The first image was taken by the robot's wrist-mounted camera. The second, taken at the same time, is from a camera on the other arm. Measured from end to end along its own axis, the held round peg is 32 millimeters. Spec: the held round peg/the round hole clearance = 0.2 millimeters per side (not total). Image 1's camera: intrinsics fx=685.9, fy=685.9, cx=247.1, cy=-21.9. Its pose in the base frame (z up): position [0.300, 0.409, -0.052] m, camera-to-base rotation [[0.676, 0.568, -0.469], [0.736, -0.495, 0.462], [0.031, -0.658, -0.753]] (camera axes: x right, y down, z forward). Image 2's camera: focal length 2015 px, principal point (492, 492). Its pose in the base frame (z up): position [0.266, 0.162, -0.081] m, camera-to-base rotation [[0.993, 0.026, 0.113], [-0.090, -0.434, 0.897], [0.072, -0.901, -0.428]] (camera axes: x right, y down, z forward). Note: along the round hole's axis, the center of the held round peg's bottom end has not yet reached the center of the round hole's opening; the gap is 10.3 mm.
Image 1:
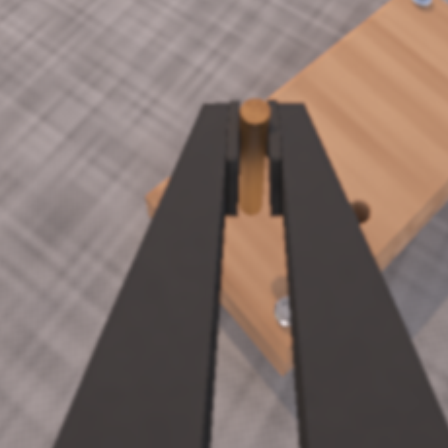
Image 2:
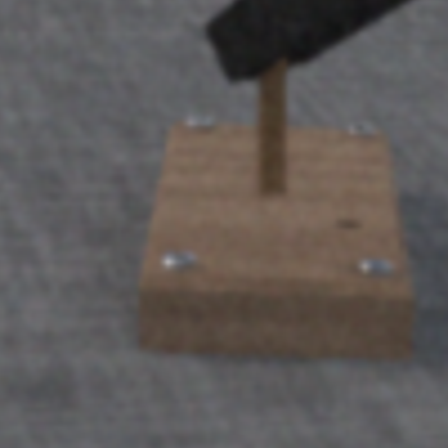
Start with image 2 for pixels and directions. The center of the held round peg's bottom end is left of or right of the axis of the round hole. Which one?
Left

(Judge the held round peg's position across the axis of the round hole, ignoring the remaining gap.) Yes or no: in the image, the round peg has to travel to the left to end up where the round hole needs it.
No

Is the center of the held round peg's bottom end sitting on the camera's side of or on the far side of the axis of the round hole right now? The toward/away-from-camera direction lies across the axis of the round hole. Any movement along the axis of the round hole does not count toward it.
Camera's side

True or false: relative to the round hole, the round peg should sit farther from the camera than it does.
True
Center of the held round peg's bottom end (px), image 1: (251, 204)
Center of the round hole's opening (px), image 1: (359, 211)
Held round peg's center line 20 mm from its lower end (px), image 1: (253, 150)
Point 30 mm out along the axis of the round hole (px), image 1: (388, 135)
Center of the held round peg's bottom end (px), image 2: (271, 191)
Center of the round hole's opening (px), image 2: (347, 224)
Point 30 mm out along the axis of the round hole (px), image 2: (356, 32)
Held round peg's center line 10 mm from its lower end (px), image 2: (272, 124)
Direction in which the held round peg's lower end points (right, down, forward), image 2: [-0.06, 0.90, 0.44]
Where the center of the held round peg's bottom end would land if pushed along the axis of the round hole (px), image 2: (269, 258)
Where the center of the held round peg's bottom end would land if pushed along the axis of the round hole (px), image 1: (249, 226)

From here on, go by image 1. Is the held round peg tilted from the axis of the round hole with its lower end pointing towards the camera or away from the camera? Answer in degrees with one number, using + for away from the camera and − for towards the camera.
0
